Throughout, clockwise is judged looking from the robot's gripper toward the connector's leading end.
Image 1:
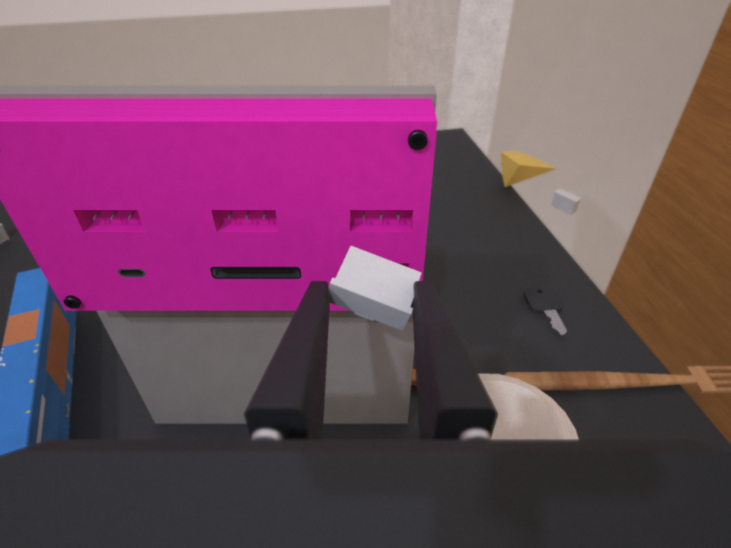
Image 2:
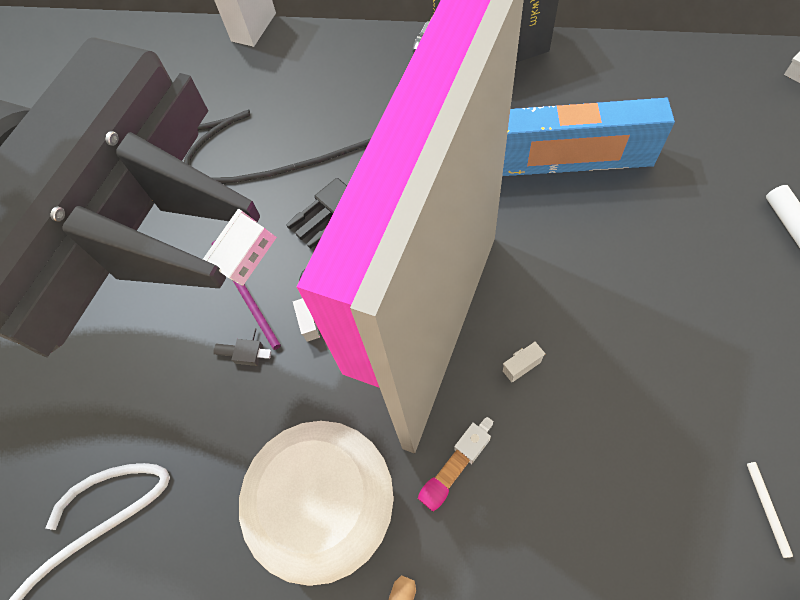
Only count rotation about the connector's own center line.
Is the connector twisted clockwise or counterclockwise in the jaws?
clockwise
